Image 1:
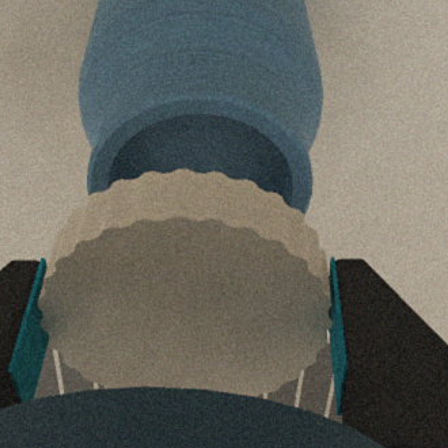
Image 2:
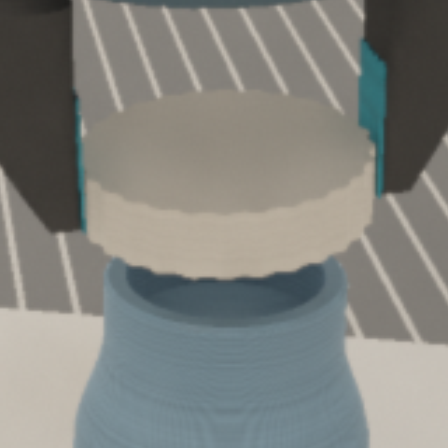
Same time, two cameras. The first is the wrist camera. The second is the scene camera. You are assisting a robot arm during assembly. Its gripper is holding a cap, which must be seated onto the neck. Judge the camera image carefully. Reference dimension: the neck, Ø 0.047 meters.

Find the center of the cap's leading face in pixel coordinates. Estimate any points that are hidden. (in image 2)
(225,209)

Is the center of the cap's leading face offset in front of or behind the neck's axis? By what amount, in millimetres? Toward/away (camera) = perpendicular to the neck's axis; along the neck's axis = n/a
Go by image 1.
behind, 7.7 mm

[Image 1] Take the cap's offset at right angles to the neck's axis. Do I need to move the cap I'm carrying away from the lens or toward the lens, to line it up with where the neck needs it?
I need to move it toward the lens.

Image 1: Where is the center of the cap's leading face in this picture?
(191,275)

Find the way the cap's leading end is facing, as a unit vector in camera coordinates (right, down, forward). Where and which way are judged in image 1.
[-0.02, -0.66, 0.75]

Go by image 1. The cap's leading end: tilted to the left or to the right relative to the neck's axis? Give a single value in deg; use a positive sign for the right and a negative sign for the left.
2

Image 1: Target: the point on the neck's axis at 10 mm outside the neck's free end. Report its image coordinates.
(200,223)

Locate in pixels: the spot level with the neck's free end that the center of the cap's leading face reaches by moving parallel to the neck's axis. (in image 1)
(192,220)

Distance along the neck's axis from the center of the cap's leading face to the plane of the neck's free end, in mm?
16.8 mm

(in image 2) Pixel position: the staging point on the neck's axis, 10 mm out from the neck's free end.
(226,225)

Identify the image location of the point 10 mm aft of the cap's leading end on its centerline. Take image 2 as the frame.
(224,159)

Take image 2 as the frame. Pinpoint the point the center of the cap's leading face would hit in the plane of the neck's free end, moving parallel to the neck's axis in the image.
(223,291)

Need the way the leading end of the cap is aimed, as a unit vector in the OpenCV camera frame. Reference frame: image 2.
[0.04, 0.84, 0.55]

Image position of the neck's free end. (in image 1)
(201,192)

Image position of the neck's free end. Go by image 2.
(225,273)

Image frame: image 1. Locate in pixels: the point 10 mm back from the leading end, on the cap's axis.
(188,314)

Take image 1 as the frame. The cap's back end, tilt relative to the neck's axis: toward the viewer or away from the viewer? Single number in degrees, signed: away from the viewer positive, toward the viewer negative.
2
